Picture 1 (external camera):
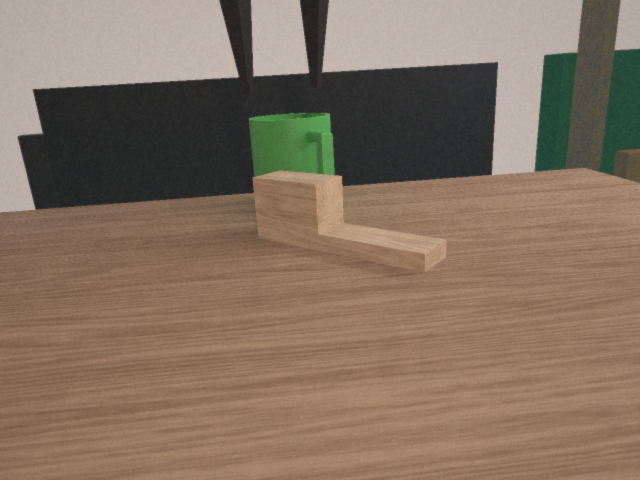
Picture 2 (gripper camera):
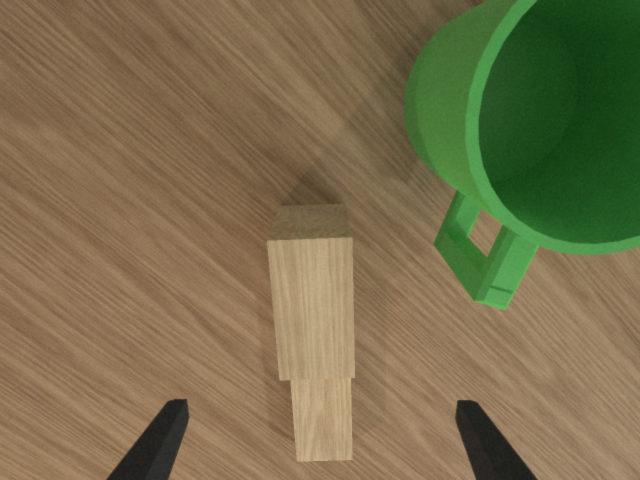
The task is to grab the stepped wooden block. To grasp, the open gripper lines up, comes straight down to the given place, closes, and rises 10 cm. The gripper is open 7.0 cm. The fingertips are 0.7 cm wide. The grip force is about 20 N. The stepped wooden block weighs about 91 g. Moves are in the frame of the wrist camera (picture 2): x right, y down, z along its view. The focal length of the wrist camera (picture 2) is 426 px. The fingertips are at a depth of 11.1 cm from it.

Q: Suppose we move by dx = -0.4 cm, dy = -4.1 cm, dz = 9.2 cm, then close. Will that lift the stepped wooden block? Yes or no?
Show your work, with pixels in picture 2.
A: Open fingertips: (239, 245) and (386, 245)
Their height above the table: 1.8 cm
Way in: clear.
The fingers overlap it by 3.4 cm from their tips.
Width at the pads: 3.3 cm
Once gripped, the pads press on it head-on.
Weight: about 91 g
Center of mass: (316, 317), 3.7 cm horizontally from the middle of where it's gripped
The pads can hold that.
Answer: Yes

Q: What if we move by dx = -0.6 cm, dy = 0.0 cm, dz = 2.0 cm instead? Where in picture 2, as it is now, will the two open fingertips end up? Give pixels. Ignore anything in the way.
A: (188, 383) and (416, 383)

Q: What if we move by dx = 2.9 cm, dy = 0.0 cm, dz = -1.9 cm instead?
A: (296, 443) and (621, 444)

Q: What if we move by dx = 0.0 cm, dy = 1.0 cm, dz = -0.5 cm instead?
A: (182, 457) and (462, 458)
